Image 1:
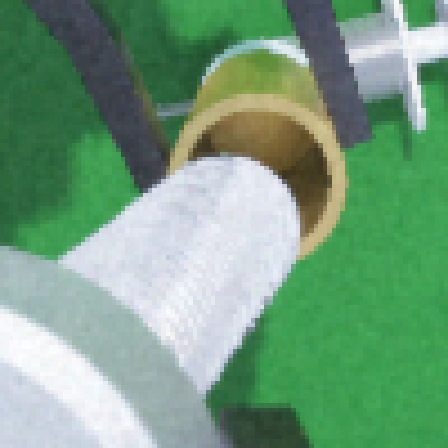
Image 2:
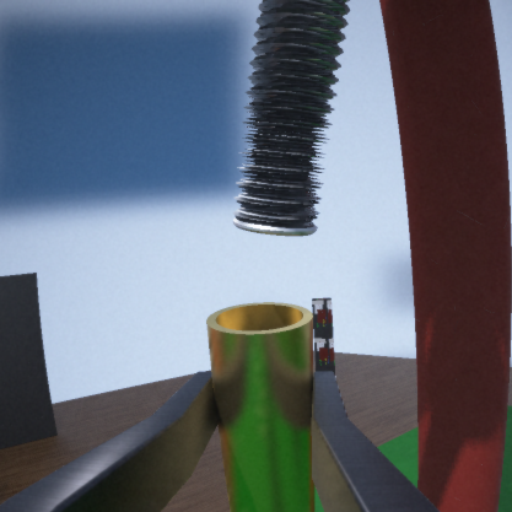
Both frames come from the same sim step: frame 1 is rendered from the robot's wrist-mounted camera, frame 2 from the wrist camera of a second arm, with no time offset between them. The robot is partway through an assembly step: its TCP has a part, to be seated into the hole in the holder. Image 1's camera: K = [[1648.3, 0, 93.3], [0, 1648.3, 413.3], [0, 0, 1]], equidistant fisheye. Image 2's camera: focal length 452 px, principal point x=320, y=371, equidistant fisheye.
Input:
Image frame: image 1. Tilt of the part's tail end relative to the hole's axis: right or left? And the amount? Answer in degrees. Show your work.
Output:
Leading end at x=228, y=226
50 mm back along its center line: x=141, y=319
If it were straight, that would be at x=213, y=320
The difference has a component of 72.2 px left
At about 9.79 px/mm, that's 72.2 / 9.79 = 7.4 mm
Its tail end leans asin(7.4 / 50) = 9° that way, so its leading end points right
So: 9 degrees left

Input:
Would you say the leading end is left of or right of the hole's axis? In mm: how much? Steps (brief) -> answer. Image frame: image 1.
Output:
Leading end at x=228, y=226, hole at x=257, y=182
Gap along the axis ≈ 21.0 mm
Pushed straight in, it lands at x=232, y=199
Its miss has a component of 24.4 px left
Scale that way ≈ 6.98 px/mm
Offset = 24.4 / 6.98 = 3.5 mm
So: 3.5 mm left

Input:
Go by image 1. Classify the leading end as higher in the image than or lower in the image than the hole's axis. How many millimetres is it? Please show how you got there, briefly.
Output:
Leading end at x=228, y=226, hole at x=257, y=182
Gap along the axis ≈ 21.0 mm
Pushed straight in, it lands at x=232, y=199
Its miss has a component of 17.4 px down in the image
Scale that way ≈ 6.87 px/mm
Offset = 17.4 / 6.87 = 2.5 mm
So: 2.5 mm lower
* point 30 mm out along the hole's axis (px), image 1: x=254, y=221
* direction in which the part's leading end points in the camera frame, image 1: [0.25, -0.30, 0.92]
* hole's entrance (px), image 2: x=259, y=316
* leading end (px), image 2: x=274, y=228
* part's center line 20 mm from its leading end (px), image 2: x=284, y=141
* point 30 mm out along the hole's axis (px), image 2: x=254, y=189
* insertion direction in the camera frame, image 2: [0.00, 0.91, 0.41]
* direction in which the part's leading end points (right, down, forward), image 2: [-0.13, 0.88, 0.45]
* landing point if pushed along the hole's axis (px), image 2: x=277, y=315

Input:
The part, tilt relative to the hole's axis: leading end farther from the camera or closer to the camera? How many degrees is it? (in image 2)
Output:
4 degrees farther

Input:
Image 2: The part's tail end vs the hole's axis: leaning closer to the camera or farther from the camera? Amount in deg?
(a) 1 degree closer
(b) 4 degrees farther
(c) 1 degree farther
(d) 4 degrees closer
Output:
d
